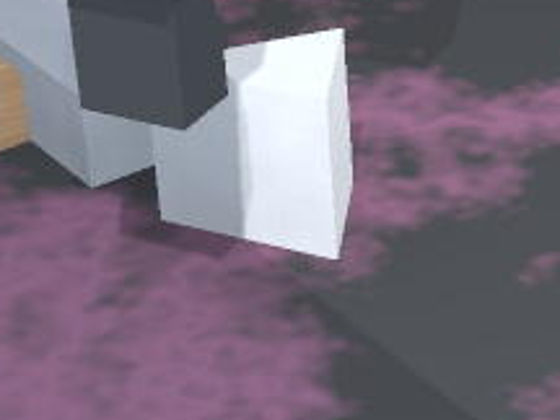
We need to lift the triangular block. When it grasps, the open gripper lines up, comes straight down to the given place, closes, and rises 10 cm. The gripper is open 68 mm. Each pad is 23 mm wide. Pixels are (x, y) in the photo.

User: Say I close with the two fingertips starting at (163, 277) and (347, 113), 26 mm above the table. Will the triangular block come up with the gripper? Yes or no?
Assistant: No
